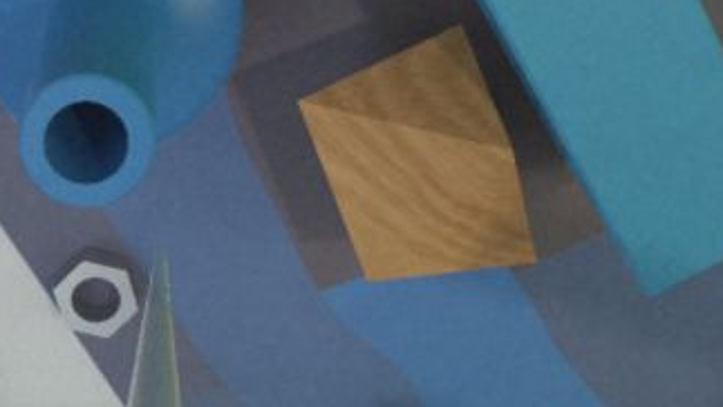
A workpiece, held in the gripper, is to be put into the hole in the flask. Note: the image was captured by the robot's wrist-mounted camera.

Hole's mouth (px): (85, 143)
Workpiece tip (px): (160, 253)
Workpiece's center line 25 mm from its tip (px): (155, 372)
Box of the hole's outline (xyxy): [43, 100, 129, 184]
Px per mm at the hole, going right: 9.1
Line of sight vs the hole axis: 20°
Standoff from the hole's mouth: 15.2 mm
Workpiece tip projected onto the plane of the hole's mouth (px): (161, 198)

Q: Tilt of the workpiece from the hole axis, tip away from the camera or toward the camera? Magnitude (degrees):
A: Toward, 1°

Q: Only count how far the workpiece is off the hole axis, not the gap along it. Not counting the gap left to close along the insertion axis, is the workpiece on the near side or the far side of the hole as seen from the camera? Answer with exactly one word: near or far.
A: far

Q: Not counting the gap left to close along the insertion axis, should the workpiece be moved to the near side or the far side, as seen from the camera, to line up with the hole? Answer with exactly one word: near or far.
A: near
